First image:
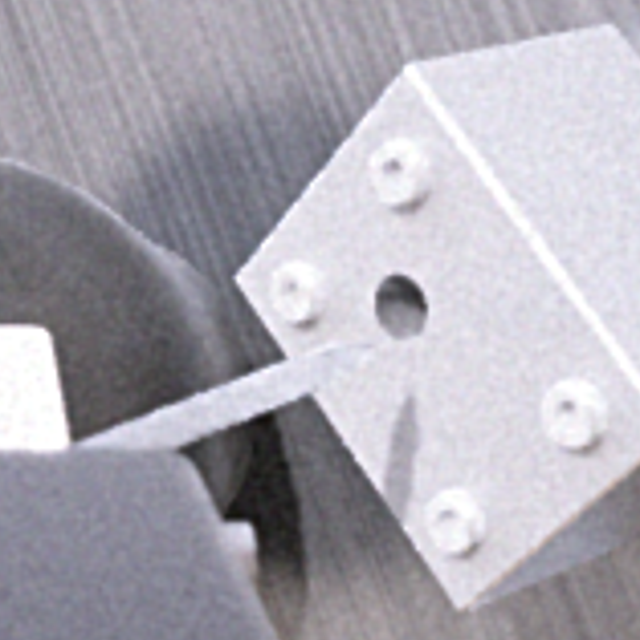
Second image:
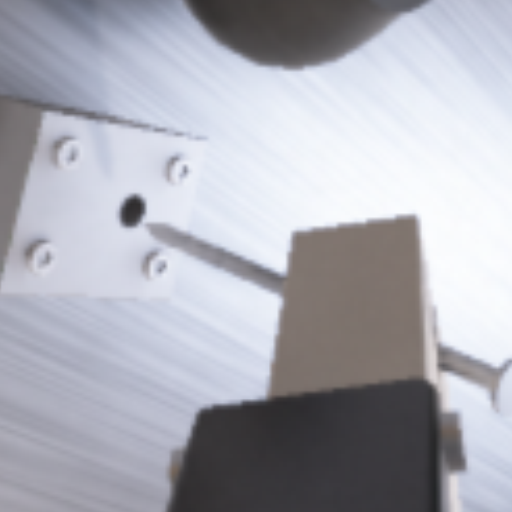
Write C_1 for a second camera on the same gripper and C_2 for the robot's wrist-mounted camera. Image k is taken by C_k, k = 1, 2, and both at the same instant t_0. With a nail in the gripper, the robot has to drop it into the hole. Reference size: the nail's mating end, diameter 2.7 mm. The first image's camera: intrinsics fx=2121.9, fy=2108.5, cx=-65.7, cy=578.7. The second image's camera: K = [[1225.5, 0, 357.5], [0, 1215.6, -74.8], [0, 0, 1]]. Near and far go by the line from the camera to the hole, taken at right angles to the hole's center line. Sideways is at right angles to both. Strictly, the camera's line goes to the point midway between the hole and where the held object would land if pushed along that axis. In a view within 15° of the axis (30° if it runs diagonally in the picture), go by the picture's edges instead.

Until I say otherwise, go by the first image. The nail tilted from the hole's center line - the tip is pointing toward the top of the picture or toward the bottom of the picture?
up
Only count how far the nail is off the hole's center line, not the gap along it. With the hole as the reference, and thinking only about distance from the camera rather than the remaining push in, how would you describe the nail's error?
Closer to the camera than the target
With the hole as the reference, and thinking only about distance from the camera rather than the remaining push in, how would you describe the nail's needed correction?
Further from the camera
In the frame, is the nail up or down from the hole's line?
It's down from the line in the frame.
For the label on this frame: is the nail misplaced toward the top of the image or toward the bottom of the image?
Bottom
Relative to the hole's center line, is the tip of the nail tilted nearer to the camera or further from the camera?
further
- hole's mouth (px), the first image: (400, 307)
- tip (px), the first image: (372, 346)
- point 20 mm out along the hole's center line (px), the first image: (210, 364)
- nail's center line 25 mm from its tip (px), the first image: (145, 438)
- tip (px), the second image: (144, 224)
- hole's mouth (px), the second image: (132, 211)
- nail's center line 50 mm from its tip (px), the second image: (395, 336)
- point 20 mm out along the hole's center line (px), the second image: (226, 240)
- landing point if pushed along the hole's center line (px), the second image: (117, 215)
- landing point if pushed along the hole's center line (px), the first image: (427, 329)
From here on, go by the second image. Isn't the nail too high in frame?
No
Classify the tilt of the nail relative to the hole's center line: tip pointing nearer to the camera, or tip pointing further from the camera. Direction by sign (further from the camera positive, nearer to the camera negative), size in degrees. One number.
4
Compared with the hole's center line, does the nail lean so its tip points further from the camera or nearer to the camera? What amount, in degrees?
further, 4°
